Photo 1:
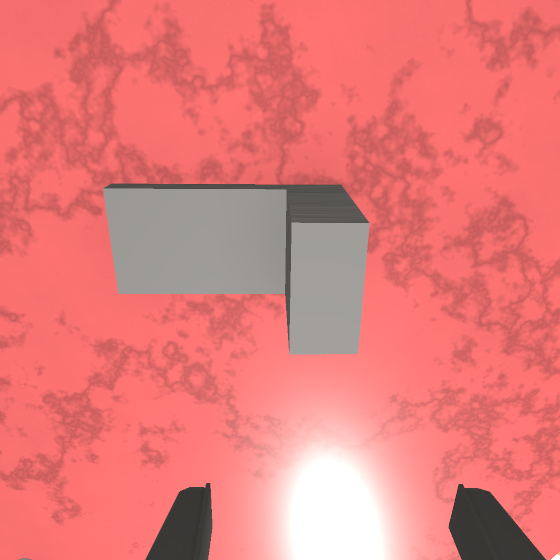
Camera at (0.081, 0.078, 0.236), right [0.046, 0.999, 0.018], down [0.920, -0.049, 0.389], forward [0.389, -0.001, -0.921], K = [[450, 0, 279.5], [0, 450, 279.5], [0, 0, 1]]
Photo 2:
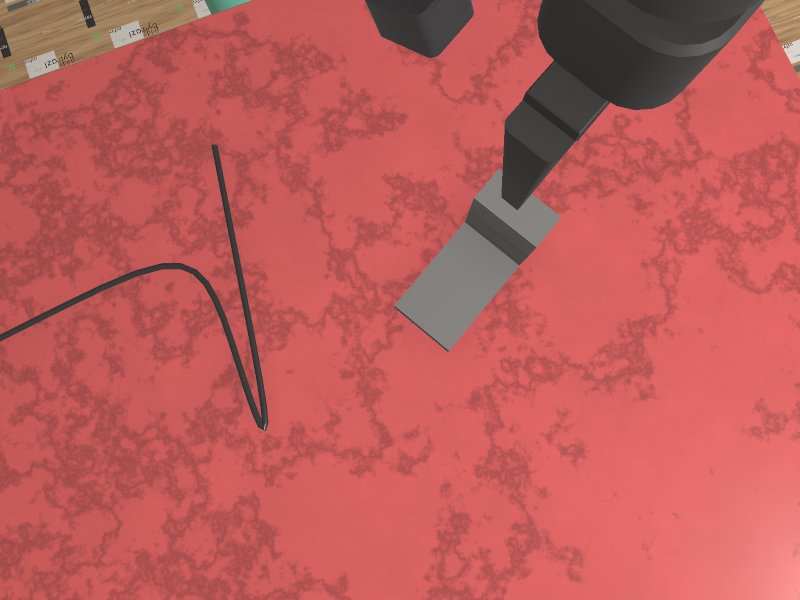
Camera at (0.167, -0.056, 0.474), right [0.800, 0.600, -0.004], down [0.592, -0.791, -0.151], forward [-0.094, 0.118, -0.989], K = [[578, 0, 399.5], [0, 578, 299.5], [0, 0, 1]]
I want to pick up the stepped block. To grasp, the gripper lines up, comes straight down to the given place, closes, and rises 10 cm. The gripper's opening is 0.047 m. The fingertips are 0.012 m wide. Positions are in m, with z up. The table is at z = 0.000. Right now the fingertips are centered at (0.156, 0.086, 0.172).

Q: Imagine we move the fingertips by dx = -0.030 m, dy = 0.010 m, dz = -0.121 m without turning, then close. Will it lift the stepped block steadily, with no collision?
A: Yes.

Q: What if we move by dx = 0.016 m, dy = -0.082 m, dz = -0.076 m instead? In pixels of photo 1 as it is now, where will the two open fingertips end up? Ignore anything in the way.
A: (15, 369) and (146, 370)

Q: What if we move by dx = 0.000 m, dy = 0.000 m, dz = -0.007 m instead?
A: (215, 476) and (440, 477)

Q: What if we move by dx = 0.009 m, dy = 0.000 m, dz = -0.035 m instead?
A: (230, 419) and (401, 420)

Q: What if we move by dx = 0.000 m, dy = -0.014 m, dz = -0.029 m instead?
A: (168, 410) and (354, 411)

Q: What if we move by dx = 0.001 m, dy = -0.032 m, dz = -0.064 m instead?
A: (139, 345) and (283, 346)

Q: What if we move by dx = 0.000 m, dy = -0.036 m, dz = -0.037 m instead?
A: (95, 394) and (269, 395)
